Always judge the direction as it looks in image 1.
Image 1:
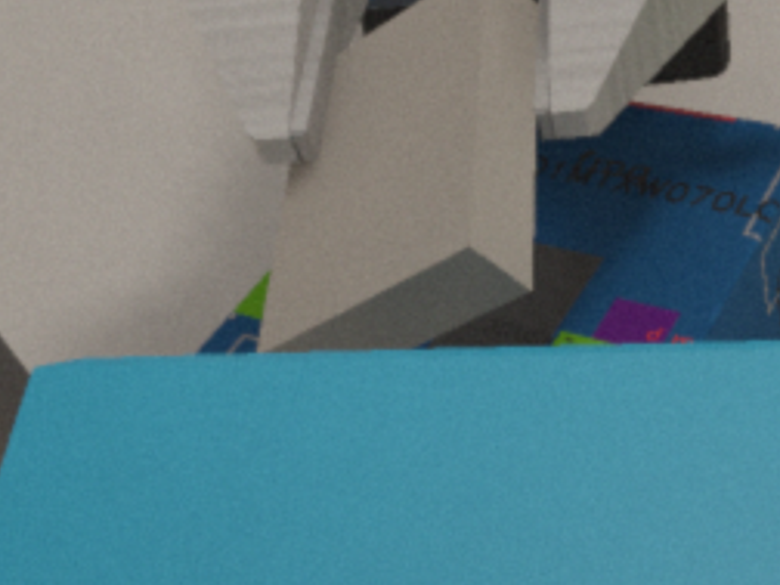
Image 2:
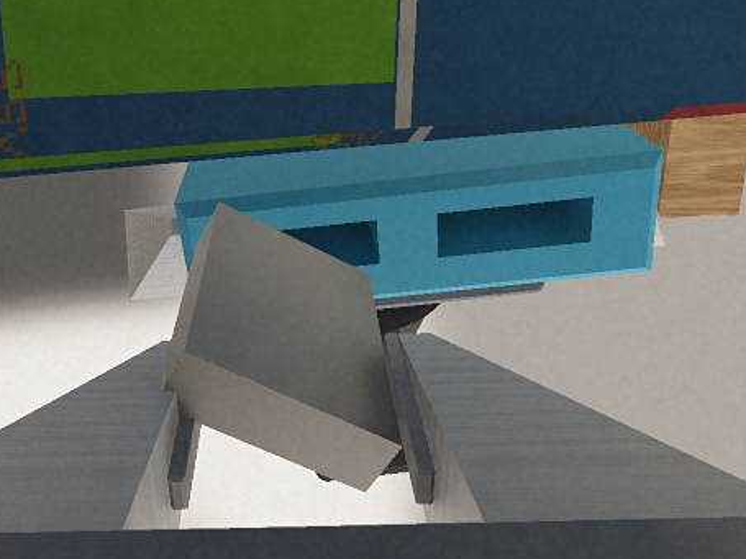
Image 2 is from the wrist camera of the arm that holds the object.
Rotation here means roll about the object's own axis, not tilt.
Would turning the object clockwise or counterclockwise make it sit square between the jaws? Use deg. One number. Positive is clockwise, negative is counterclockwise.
+30
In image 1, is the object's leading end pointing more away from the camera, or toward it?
toward
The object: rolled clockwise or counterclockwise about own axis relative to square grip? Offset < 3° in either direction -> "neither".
counterclockwise
